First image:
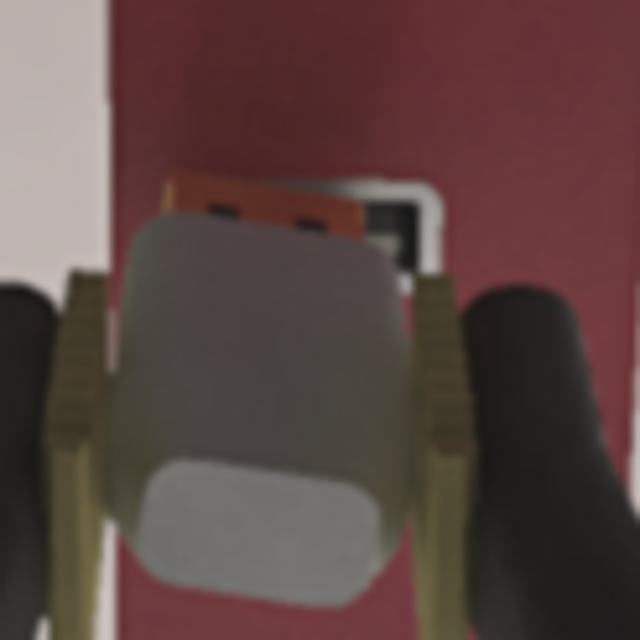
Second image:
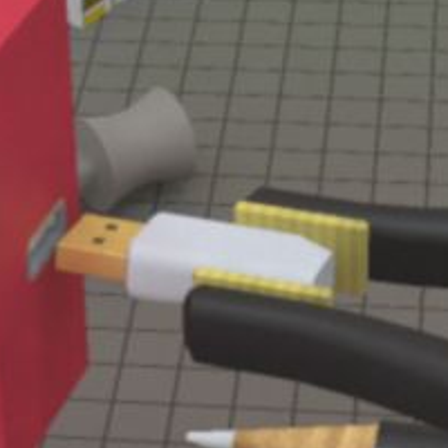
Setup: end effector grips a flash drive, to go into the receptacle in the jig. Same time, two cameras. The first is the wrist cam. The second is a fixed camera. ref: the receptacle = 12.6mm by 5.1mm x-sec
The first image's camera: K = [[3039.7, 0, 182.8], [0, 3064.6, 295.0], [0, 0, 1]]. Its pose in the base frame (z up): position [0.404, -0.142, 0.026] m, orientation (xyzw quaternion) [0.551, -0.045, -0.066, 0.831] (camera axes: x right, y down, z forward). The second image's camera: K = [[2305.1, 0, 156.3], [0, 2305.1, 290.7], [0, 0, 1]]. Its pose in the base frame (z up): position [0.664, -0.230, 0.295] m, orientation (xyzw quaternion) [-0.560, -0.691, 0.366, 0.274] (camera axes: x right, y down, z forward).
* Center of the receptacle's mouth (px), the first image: (320, 237)
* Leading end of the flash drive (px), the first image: (260, 216)
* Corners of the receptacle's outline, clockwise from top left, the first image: (220, 198), (422, 200), (420, 276), (220, 274)
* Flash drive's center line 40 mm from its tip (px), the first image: (258, 527)
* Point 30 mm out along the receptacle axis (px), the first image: (329, 448)
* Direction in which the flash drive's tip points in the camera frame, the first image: [0.03, -0.41, 0.91]
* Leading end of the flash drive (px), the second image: (70, 241)
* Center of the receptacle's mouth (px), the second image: (46, 239)
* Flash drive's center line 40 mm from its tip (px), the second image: (318, 283)
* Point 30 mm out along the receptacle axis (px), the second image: (231, 274)
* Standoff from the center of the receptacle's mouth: 2 mm
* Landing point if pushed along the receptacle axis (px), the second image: (56, 238)
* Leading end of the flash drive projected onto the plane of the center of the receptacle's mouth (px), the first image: (260, 202)
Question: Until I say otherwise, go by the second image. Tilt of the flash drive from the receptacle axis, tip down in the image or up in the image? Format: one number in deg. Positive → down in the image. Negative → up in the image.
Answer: 0.8
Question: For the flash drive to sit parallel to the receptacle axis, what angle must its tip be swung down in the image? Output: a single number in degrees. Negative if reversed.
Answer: -0.8
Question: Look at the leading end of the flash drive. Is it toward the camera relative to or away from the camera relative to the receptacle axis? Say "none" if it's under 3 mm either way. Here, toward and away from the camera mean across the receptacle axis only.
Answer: Away
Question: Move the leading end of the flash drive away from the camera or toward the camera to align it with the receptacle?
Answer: Toward
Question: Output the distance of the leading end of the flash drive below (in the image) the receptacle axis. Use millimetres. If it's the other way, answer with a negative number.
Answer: 0
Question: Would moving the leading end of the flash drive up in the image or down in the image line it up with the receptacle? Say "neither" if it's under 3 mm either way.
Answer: neither
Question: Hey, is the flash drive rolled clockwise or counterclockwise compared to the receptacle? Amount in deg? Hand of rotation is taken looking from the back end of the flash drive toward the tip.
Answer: Clockwise, 9.3 degrees
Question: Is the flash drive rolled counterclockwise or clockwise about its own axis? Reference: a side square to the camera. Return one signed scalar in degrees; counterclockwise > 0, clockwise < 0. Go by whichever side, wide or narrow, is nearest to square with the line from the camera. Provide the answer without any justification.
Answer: 27.1
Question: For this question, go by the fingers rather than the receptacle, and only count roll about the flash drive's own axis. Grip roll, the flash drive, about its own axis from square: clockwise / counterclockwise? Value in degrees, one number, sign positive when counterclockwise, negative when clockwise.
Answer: -9.3
